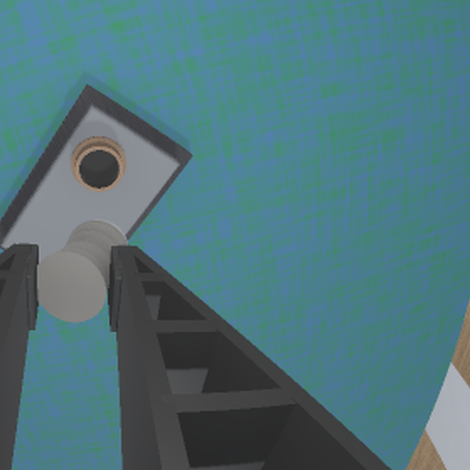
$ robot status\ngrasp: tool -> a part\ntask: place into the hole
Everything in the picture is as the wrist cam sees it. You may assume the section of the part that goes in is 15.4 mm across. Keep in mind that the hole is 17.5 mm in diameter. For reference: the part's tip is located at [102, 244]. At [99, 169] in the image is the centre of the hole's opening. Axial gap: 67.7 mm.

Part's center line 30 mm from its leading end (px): [69, 287]
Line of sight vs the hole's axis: 20°
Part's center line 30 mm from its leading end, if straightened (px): [108, 307]
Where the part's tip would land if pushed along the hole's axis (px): [94, 166]
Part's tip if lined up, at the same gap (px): [109, 248]
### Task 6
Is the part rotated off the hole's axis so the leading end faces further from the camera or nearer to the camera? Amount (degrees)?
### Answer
Further, 11°
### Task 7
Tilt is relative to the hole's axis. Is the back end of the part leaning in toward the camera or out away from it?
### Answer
toward
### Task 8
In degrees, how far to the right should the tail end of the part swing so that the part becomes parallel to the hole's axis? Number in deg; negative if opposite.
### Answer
16
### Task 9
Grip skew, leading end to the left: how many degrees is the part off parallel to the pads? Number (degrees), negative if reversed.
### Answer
-18
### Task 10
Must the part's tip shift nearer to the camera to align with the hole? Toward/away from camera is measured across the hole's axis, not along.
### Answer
No
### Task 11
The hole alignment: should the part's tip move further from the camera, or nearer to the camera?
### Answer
Further
